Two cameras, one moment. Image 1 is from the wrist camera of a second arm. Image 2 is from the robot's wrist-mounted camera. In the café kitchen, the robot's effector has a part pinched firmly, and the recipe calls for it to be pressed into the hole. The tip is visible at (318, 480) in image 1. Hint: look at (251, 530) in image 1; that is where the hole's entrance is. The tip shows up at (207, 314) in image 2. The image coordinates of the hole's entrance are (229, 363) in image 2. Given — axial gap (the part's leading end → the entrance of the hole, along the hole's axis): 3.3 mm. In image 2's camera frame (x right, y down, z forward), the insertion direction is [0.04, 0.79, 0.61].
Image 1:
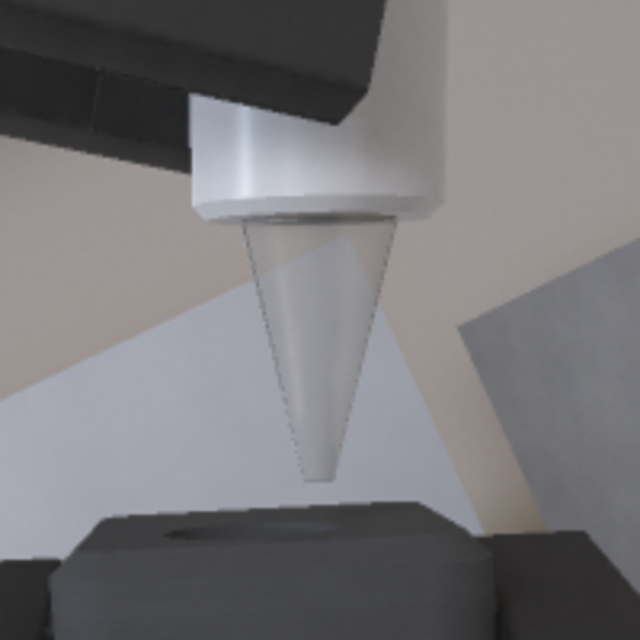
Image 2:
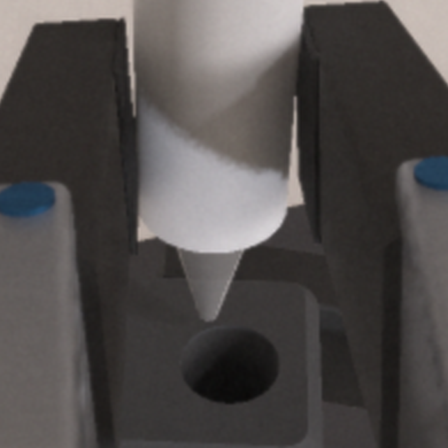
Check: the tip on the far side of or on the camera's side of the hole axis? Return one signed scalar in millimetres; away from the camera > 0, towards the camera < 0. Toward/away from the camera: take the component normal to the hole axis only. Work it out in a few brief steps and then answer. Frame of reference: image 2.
Image 2: tip at (207, 314), hole at (229, 363)
Image 1: tip at (318, 480), hole at (251, 530)
Let g be the gap along the axis, d the offset away from image 2's camera, and s the offset to the right in image 2
s ≈ -2.8 mm
In image 2 it looks 6.3 mm out along the axis: 0.64 g + 0.77 d + 0.01 s = 6.3
In image 1 it looks 3.5 mm out along the axis: 1.0 g + 0.01 d - 0.09 s = 3.5
Solving: g = 3.2 mm, d = 5.6 mm
So: 5.6
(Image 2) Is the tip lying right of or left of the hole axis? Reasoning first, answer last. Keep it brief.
Tip at (207, 314), hole at (229, 363)
Gap along the axis ≈ 3.3 mm
Pushed straight in, it lands at (208, 331)
Its miss has a component of 20.6 px left
Scale that way ≈ 7.49 px/mm
Offset = 20.6 / 7.49 = 2.8 mm
So: Left
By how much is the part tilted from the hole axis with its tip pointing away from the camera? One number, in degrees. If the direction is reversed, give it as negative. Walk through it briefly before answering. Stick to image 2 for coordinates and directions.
If it were straight, the part would be seen about 42° from end-on
It's seen about 44° from end-on
Its rear end leans 44 - 42 = 2° away from the camera, so its tip points towards the camera
So: -2
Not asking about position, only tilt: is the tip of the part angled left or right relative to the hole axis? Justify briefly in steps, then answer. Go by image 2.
Tip at (207, 314)
30 mm back along its center line: (213, 136)
If it were straight, that would be at (203, 141)
The difference has a component of 10.2 px right
At about 8.49 px/mm, that's 10.2 / 8.49 = 1.2 mm
Its rear end leans asin(1.2 / 30) = 2° that way, so its tip points left
So: Left
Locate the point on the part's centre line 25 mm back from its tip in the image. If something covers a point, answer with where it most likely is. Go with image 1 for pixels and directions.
(318, 130)
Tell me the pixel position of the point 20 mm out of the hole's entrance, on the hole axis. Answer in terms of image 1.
(238, 251)
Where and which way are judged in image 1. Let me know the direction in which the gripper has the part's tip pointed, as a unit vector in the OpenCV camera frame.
[0.01, 0.97, 0.24]
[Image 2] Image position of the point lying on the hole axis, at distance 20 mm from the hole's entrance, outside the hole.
(228, 255)
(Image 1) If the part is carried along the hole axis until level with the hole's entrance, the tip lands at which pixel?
(320, 523)
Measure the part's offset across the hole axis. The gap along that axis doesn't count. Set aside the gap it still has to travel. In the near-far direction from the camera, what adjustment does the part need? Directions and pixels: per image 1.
Move it nearer the camera.
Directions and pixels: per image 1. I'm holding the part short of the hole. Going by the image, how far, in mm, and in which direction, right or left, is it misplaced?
5.2 mm, right
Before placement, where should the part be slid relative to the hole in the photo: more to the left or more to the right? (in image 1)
It should be slid more to the left.
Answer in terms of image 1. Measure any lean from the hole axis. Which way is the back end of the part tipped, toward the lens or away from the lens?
Toward the lens
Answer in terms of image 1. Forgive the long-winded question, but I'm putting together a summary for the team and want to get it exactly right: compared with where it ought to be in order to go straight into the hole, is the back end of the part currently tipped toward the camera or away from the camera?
Toward
